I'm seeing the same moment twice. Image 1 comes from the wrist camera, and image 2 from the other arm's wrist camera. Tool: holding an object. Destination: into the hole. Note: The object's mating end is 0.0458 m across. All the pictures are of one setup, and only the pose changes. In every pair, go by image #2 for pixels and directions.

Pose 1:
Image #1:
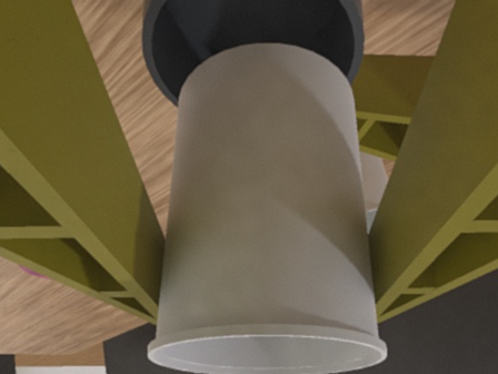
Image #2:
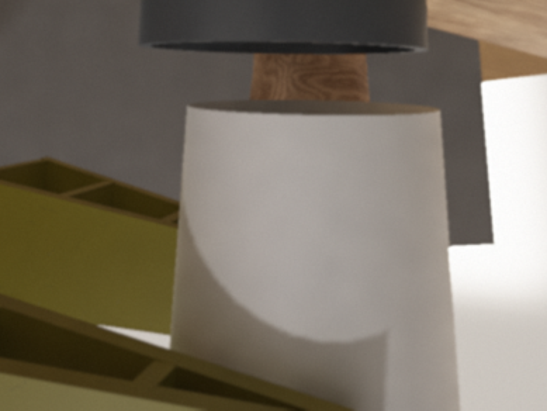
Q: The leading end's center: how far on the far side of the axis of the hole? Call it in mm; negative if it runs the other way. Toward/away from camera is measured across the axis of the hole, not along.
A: -4.8
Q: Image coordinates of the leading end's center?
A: [311, 106]
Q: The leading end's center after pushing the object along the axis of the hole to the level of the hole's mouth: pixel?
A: [312, 48]

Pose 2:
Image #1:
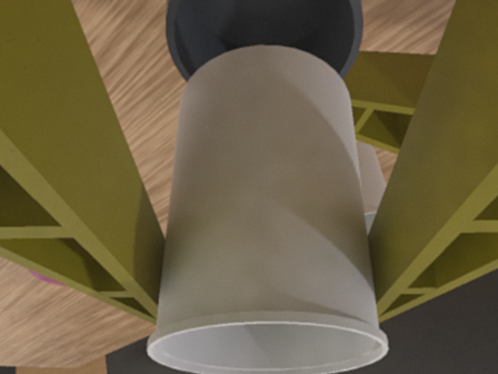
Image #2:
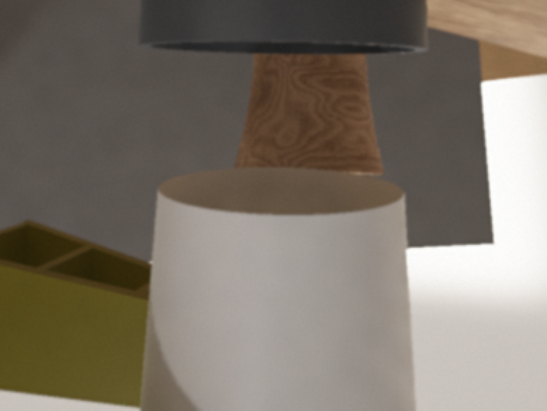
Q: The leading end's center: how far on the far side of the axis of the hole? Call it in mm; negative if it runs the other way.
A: 0.0
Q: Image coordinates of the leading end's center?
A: [280, 186]
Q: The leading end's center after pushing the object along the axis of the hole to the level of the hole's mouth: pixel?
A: [282, 49]

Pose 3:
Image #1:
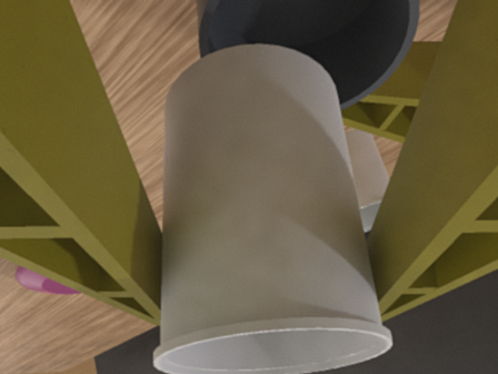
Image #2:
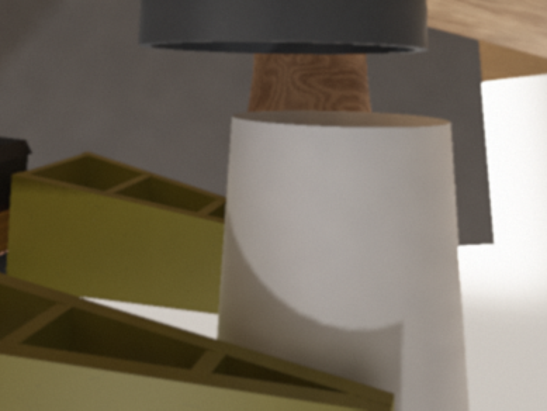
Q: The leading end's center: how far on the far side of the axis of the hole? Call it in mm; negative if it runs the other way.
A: 13.1
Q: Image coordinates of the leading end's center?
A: [338, 117]
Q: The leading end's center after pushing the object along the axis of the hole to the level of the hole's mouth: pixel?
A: [338, 52]

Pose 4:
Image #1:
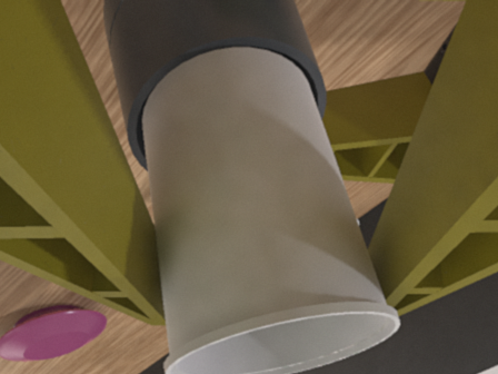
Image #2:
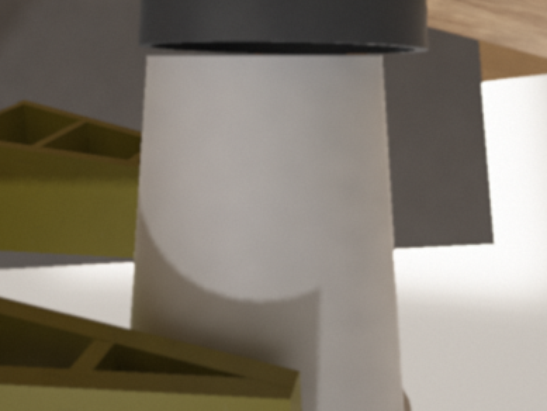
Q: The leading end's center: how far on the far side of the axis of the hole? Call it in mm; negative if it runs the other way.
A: 1.2
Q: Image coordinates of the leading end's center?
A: [264, 54]
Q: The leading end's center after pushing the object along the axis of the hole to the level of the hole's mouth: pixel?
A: [264, 49]
